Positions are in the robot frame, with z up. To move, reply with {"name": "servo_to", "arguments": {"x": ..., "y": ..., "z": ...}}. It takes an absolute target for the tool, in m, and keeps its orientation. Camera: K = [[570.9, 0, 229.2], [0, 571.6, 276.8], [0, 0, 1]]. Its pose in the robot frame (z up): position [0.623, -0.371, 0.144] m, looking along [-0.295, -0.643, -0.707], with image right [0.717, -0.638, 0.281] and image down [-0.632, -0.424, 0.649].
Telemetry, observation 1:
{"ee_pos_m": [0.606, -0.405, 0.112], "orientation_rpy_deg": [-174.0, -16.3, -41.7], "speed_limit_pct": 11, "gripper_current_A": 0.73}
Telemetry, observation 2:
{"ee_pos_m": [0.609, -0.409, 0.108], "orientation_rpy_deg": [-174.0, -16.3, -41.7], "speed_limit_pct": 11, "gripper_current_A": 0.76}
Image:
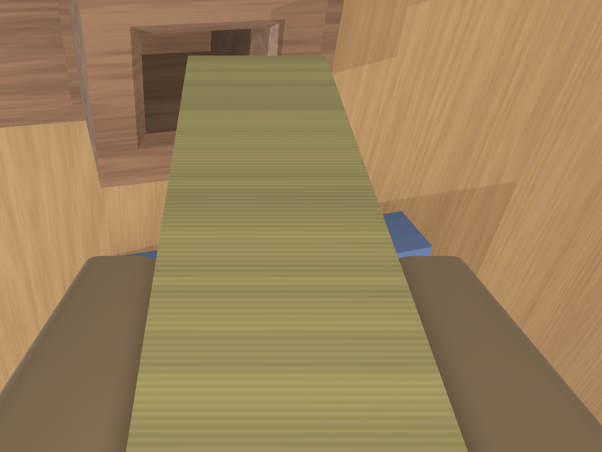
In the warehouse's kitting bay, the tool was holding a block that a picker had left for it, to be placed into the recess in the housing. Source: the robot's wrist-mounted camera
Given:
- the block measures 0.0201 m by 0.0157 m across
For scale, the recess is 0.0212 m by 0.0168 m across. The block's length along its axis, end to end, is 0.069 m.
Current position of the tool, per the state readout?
[0.609, -0.409, 0.108]
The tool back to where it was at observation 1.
{"name": "servo_to", "arguments": {"x": 0.606, "y": -0.405, "z": 0.112}}
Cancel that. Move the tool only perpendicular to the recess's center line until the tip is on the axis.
{"name": "servo_to", "arguments": {"x": 0.605, "y": -0.406, "z": 0.108}}
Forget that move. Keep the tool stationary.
{"name": "servo_to", "arguments": {"x": 0.609, "y": -0.409, "z": 0.108}}
